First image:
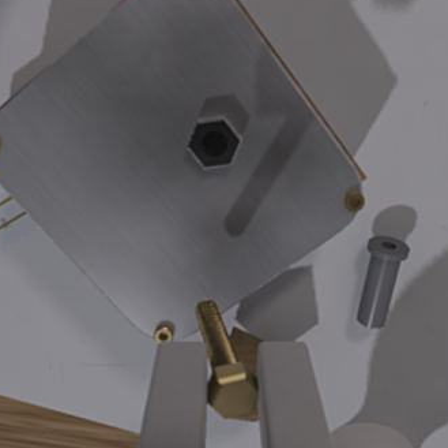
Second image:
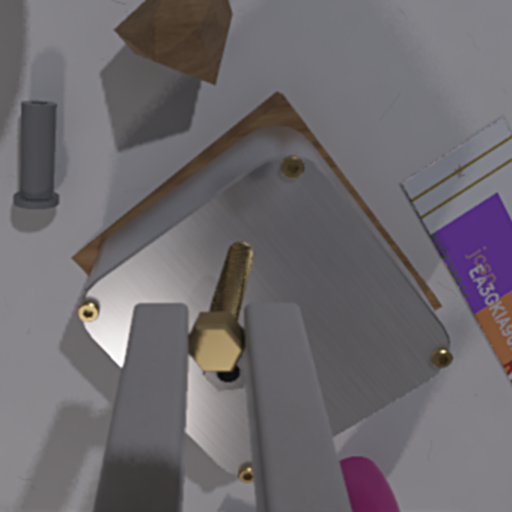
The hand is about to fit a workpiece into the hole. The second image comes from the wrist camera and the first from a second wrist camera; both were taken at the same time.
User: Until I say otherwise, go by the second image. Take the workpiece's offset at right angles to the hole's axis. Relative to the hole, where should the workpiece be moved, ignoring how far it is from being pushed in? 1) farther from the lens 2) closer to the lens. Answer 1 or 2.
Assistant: 1

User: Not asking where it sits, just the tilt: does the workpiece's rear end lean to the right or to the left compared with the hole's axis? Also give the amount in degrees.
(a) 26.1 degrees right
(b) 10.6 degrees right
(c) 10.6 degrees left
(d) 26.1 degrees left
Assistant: c

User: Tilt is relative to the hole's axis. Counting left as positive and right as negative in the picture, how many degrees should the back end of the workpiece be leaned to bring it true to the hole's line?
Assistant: -10.6°

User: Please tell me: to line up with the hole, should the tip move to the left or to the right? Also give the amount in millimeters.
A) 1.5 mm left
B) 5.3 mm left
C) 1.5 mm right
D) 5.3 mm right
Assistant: B

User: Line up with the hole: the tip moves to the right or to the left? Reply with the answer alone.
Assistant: left

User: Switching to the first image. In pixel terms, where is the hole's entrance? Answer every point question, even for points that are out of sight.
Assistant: (214, 144)

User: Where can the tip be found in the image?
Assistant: (206, 309)

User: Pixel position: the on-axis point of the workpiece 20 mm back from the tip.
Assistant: (220, 353)

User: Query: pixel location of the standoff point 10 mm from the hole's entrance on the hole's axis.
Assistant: (213, 153)

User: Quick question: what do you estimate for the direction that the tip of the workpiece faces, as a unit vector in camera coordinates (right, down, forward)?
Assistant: [-0.18, -0.32, 0.93]

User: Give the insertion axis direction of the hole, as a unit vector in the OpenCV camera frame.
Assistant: [0.00, -0.33, 0.94]

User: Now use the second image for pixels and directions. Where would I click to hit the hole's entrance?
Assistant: (228, 372)

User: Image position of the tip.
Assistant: (241, 252)

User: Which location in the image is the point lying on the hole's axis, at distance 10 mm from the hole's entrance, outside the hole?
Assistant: (229, 399)

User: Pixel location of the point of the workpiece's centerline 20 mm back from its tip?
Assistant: (227, 300)

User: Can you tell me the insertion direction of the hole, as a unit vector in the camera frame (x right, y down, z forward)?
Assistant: [0.00, -0.33, 0.94]

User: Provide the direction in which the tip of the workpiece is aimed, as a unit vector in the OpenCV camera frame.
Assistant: [0.18, -0.33, 0.93]

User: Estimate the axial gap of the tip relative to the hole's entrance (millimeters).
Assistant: 9.5 mm

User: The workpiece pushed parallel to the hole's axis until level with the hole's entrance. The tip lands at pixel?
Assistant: (238, 234)

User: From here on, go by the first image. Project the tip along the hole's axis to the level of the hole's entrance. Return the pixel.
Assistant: (207, 291)

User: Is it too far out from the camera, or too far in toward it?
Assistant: Too far out from the camera, 39.8 mm.

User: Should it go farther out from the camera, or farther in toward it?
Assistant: Farther in toward the camera, 39.8 mm.
